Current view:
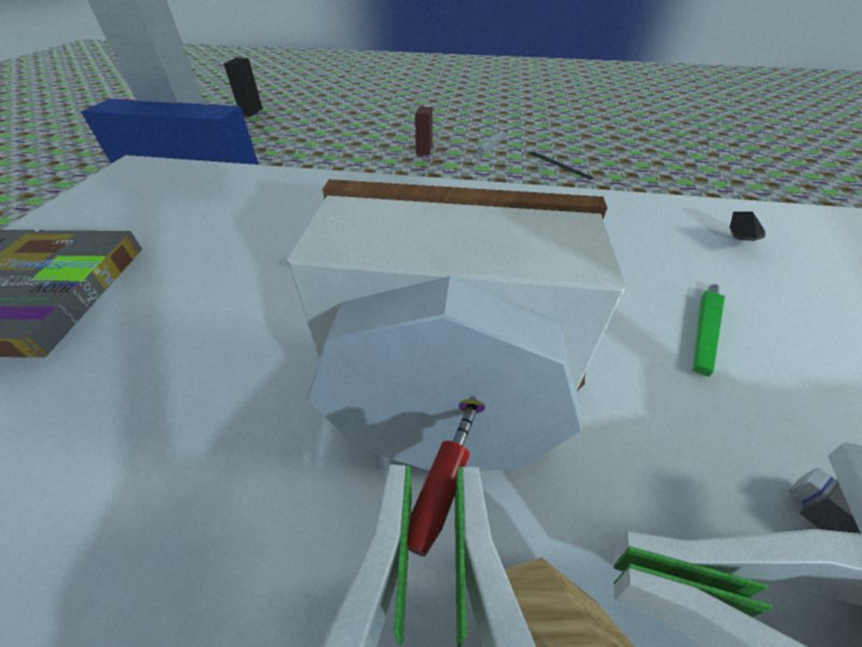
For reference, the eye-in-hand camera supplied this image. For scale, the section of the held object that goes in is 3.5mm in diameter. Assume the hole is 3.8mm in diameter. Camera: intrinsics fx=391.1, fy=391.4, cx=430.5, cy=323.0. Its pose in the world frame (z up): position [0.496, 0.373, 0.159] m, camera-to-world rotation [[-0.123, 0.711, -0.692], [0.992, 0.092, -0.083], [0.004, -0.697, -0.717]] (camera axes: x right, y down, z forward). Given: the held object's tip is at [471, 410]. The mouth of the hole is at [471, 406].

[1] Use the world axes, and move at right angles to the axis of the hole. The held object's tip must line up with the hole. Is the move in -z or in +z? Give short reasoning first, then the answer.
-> Move right ≈ 0.1 mm, along [0.00, 1.00, 0.05]
Move away from the camera ≈ -1.5 mm, along [0.00, 0.05, -1.00]
z: 0.1 × 0.05 + -1.5 × -1.0 = 1.5 mm
Answer: +z
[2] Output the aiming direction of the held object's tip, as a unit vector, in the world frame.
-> [-0.96, 0.27, 0.01]
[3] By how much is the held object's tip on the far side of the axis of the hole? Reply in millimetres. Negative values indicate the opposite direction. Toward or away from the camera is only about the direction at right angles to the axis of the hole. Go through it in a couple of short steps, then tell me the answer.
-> Tip at [471, 410], hole at [471, 406]
Gap along the axis ≈ 0.5 mm
Pushed straight in, it lands at [471, 409]
Its miss has a component of 2.7 px away from the camera
Scale that way ≈ 1.77 px/mm
Offset = 2.7 / 1.77 = 1.5 mm
Answer: +1.5
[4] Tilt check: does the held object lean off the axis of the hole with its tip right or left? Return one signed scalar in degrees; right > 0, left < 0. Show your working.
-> Tip at [471, 410]
30 mm back along its center line: [434, 502]
If it were straight, that would be at [465, 511]
The difference has a component of 31.8 px left
At about 3.87 px/mm, that's 31.8 / 3.87 = 8.2 mm
Its back end leans asin(8.2 / 30) = 16° that way, so its tip points right
Answer: +16
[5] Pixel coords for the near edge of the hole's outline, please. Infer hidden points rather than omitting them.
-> [472, 403]
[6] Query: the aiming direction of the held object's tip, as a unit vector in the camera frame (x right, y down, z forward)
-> [0.39, -0.66, 0.64]
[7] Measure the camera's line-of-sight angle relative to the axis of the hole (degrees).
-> 57°
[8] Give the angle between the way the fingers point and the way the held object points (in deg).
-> 21°
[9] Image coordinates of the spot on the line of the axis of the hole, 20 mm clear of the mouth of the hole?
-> [468, 469]
